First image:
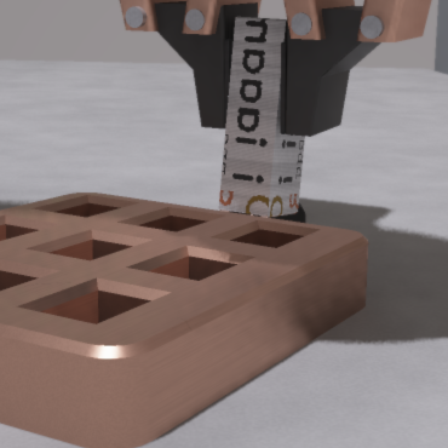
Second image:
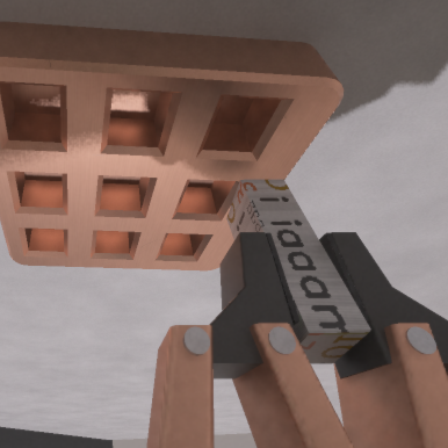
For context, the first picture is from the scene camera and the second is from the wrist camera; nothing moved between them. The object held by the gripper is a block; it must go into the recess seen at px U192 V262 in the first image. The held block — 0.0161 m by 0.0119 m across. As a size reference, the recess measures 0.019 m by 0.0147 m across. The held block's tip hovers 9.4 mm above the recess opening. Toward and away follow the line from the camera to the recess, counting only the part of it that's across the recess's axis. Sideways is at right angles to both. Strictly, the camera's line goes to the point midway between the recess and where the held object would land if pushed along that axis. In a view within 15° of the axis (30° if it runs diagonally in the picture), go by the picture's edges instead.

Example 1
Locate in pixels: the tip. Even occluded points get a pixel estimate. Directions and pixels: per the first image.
[258, 212]
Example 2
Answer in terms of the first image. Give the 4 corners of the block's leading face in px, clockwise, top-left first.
[218, 210], [251, 206], [297, 213], [267, 217]
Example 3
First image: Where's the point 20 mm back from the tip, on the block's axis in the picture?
[267, 122]
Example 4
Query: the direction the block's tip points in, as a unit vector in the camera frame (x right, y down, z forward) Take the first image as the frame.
[-0.10, 0.99, 0.10]
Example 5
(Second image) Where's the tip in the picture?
[253, 199]
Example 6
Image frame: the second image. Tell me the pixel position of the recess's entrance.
[205, 201]
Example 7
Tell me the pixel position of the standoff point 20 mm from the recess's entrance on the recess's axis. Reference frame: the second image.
[218, 255]
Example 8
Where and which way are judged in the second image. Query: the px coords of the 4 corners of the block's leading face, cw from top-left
[239, 178], [283, 178], [265, 217], [226, 217]
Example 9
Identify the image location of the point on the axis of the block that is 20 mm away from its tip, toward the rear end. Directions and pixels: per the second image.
[279, 257]
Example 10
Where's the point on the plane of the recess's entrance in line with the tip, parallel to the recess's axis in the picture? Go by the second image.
[244, 174]
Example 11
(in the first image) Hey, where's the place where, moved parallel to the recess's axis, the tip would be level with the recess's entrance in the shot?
[258, 252]
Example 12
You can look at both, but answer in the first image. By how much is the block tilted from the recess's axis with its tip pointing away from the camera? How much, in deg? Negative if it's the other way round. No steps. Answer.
-6
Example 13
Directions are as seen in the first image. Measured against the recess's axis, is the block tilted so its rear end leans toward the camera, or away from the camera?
Away
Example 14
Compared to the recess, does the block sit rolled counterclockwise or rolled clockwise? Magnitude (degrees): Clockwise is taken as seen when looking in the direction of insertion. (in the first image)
4° counterclockwise
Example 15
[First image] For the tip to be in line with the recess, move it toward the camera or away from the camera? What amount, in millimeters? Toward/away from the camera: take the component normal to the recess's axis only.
8.4 mm toward
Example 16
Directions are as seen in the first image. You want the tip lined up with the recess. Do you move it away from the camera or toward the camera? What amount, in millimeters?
8.4 mm toward
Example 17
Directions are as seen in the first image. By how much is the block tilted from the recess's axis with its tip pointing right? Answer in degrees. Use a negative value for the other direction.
-4
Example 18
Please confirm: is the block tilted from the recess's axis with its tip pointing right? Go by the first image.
No
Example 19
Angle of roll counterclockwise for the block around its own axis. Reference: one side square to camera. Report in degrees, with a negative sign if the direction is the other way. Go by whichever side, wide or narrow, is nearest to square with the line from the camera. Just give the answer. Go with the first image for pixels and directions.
-25
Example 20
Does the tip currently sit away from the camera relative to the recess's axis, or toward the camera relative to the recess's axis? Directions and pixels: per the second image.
Toward
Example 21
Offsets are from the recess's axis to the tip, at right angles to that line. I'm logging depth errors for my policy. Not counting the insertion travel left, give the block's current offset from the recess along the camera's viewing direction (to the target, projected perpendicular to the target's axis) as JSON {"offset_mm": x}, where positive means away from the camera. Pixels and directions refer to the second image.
{"offset_mm": -9.4}
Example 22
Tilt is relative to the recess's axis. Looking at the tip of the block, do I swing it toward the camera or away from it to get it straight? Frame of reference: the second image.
Toward
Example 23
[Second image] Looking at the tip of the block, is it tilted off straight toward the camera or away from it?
Away
